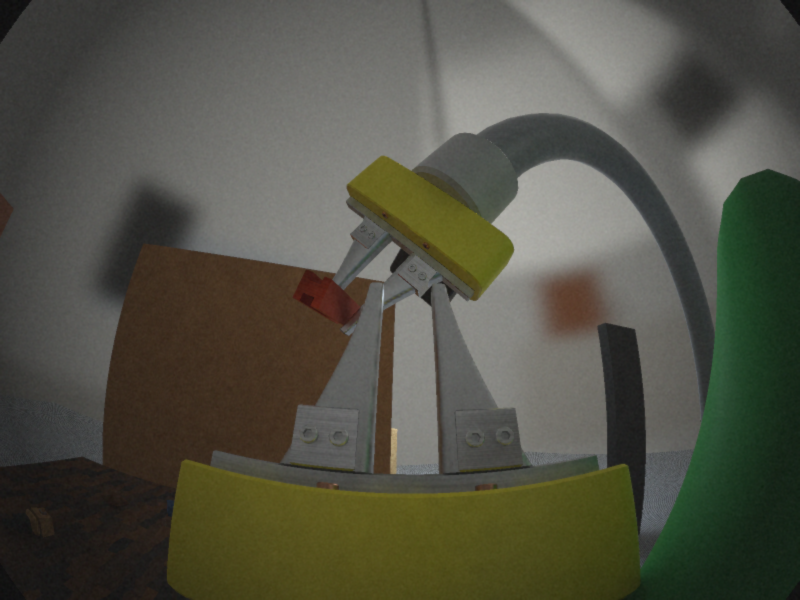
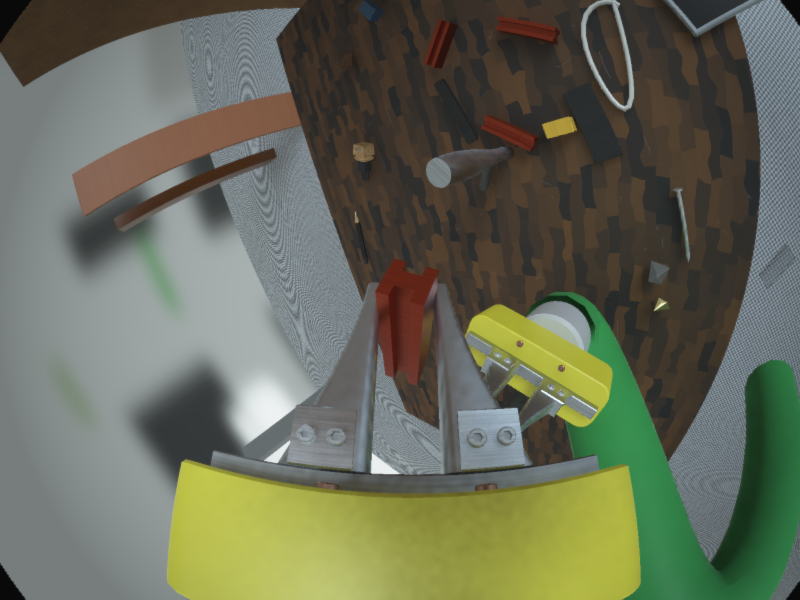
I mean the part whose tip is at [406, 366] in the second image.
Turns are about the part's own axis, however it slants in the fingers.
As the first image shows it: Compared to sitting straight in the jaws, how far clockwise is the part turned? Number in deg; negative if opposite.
-20

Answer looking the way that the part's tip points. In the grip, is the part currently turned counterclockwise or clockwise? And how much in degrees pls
Clockwise, 20 degrees

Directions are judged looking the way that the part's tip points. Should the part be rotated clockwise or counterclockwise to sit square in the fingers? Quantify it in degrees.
Counterclockwise, 20 degrees

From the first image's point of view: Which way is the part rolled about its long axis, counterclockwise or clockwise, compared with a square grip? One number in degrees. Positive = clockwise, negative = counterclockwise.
-20

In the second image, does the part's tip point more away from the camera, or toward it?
Away
